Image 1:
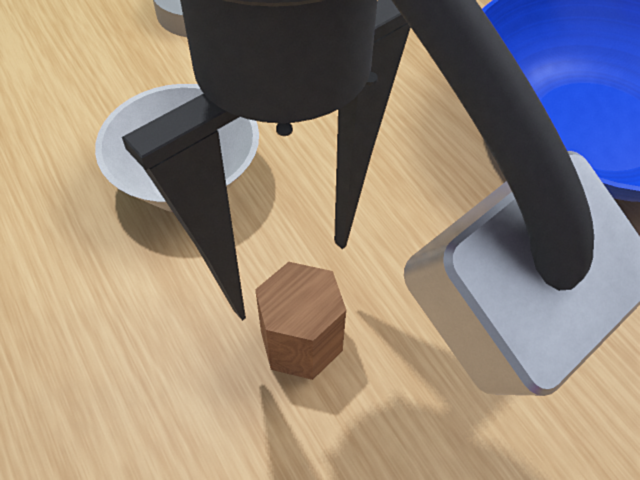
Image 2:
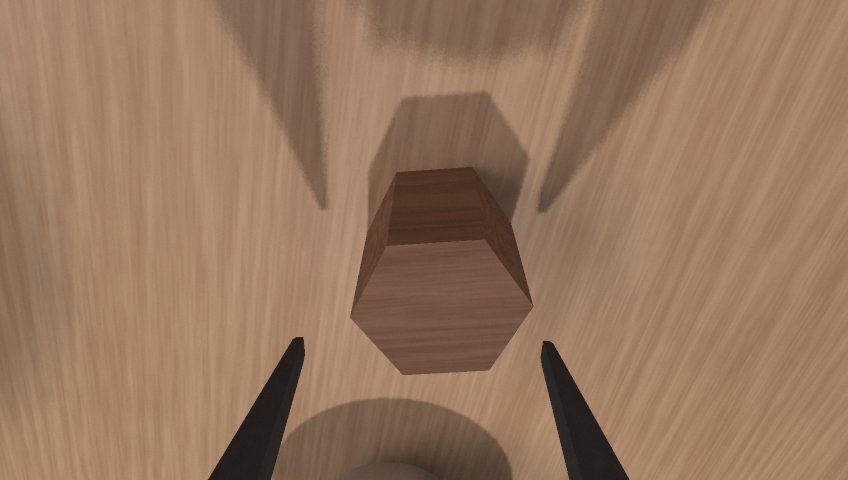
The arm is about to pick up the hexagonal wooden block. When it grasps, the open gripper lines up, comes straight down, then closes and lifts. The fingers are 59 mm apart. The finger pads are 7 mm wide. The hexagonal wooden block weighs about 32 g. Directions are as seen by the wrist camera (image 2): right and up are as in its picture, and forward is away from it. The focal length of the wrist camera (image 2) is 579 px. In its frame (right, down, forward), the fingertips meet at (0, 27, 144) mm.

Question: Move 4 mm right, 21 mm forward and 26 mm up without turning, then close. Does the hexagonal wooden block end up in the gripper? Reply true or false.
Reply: true

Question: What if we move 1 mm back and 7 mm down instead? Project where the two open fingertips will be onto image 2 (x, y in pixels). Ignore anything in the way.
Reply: (303, 375) and (542, 379)
